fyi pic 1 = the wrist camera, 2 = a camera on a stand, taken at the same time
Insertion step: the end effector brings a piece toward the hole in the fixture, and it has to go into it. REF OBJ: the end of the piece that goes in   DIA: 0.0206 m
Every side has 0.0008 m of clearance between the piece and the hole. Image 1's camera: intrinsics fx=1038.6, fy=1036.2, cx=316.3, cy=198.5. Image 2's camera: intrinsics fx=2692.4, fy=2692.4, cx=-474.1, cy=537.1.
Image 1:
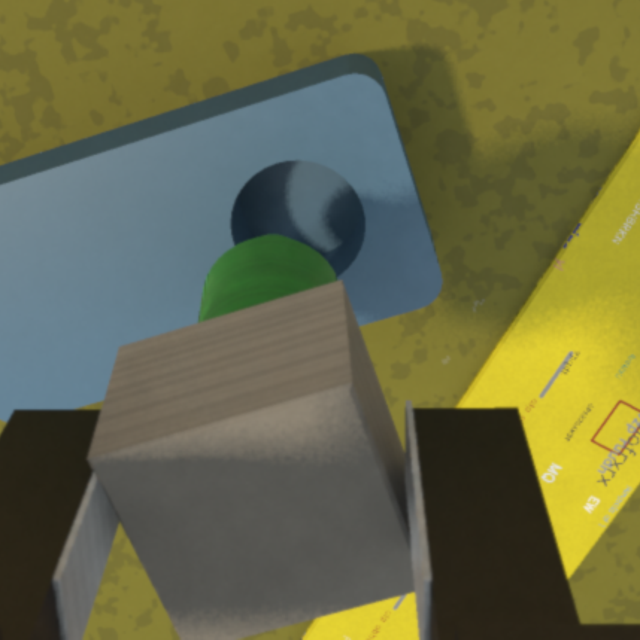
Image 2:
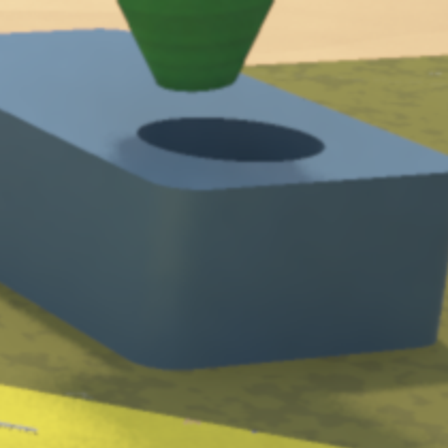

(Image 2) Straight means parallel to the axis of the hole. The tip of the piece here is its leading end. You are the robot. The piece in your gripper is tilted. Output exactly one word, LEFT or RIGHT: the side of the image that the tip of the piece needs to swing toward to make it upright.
LEFT
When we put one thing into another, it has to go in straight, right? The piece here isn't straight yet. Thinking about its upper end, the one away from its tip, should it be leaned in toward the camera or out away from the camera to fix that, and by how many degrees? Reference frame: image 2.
Out away from the camera, 5 degrees.
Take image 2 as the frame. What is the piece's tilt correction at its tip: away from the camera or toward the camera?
The tip needs 5° toward the camera.
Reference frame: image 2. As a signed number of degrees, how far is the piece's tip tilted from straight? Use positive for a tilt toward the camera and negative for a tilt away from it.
-5°
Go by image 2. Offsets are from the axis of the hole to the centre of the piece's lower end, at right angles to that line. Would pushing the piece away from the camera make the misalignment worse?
Yes
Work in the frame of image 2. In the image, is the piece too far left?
Yes
